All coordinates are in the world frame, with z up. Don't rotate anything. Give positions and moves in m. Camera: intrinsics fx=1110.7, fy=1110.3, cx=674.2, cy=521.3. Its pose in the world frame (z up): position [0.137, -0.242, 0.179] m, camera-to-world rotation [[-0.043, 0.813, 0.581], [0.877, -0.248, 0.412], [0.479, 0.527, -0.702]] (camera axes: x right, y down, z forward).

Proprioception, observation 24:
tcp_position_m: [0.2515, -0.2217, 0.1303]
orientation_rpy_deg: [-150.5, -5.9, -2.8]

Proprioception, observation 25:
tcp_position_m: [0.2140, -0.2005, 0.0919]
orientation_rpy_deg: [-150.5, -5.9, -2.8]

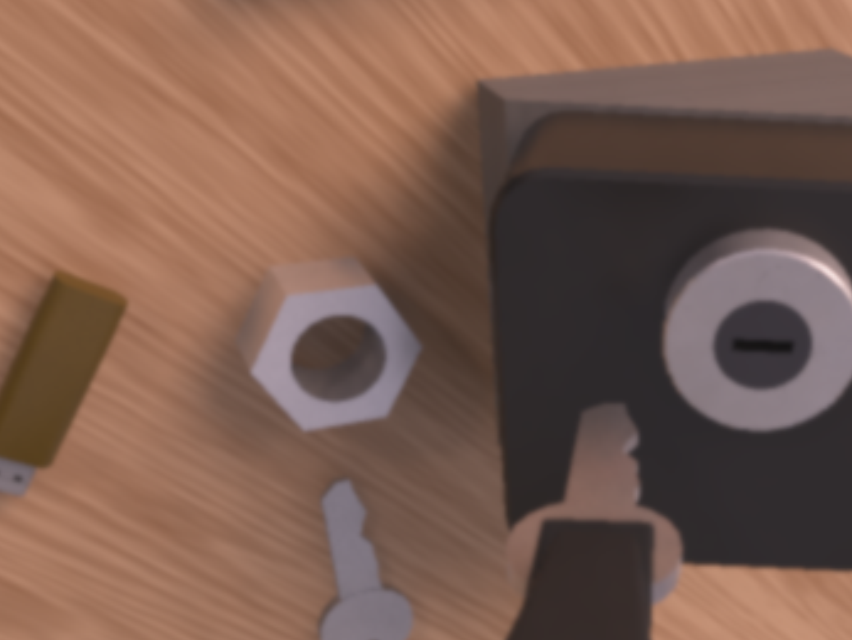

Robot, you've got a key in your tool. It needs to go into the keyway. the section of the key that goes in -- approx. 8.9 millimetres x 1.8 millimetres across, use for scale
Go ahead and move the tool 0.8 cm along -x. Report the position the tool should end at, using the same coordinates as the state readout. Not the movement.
[0.2060, -0.2005, 0.0919]
